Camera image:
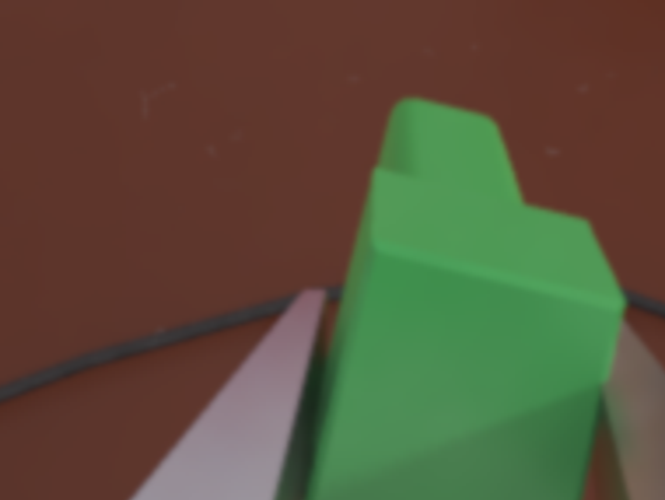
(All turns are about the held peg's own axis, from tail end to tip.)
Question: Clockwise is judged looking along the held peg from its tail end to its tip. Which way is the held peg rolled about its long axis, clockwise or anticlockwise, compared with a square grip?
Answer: Clockwise
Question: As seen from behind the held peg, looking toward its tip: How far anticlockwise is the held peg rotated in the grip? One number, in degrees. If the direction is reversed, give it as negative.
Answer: -14
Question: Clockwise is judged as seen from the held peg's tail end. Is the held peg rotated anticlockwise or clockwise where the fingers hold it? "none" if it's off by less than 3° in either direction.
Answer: Clockwise
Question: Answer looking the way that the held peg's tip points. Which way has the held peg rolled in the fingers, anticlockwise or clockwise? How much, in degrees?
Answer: 14° clockwise
